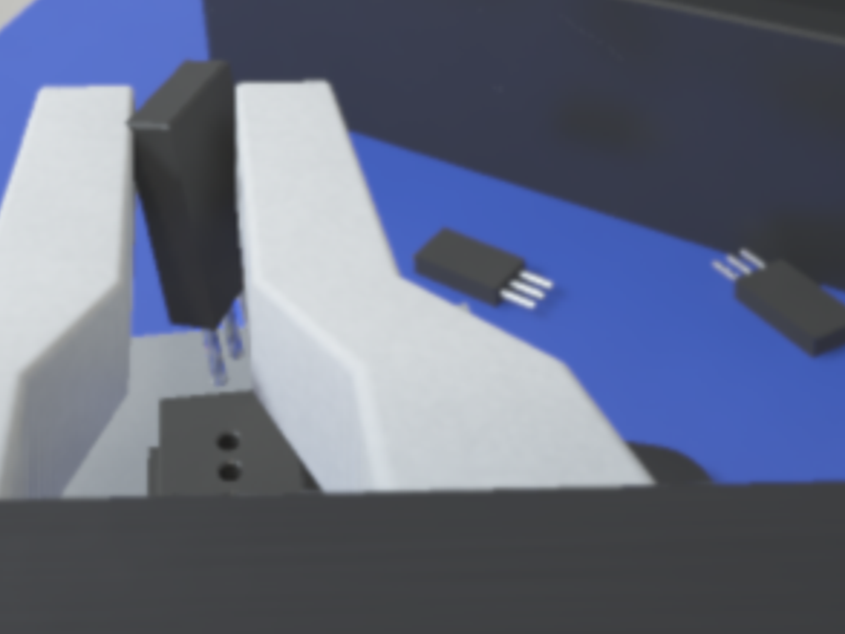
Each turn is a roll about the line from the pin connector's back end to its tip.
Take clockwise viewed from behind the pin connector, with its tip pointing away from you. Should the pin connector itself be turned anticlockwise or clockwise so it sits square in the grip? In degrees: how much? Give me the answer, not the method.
anticlockwise, 27.4°
